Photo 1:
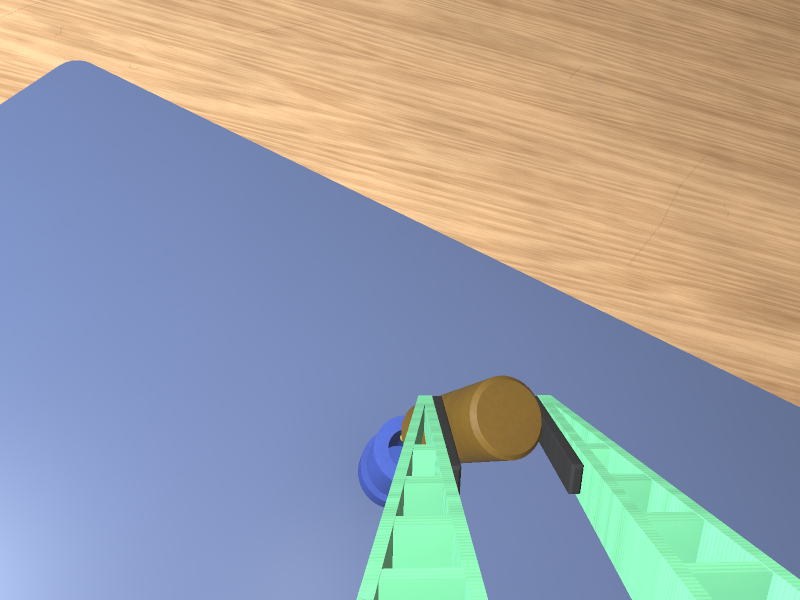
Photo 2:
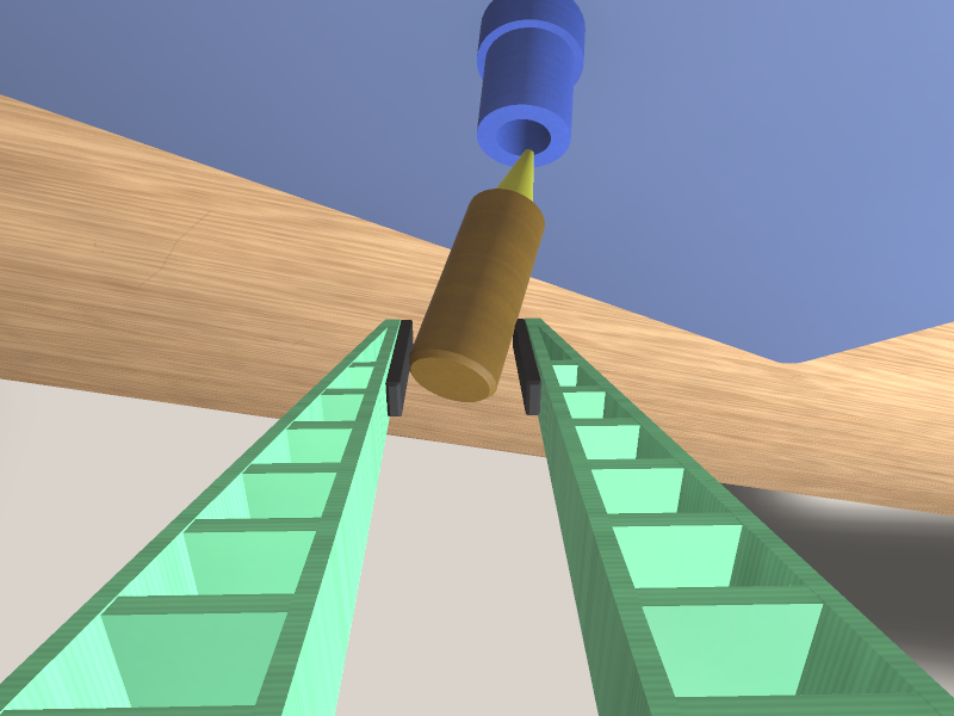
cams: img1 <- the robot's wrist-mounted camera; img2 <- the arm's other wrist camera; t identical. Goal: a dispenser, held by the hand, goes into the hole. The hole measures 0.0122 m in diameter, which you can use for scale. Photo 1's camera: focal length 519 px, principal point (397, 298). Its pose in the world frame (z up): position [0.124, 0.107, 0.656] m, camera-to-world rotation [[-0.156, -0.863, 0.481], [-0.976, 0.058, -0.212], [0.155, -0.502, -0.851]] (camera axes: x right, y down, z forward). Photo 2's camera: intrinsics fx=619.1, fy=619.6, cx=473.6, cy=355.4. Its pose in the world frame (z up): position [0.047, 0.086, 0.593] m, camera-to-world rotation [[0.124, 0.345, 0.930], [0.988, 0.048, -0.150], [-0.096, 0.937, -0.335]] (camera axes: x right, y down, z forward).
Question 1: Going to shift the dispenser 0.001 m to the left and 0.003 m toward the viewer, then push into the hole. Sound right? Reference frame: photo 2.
No. Tilt the dispenser's back end 10° to the right and 12° away from the viewer, pivoting on its tip. Then make that move, and guide it straight in.
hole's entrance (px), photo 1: (408, 448)
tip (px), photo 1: (403, 437)
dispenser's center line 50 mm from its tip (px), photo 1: (483, 421)
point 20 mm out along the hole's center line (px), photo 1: (420, 429)
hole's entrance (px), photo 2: (523, 138)
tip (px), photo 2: (528, 153)
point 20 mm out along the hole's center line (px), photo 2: (516, 216)
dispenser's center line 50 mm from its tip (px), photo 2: (467, 331)
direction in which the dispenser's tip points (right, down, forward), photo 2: [0.27, -0.82, 0.50]
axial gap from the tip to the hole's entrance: 0.002 m
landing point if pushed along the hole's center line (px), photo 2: (529, 147)
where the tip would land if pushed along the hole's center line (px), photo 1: (402, 439)
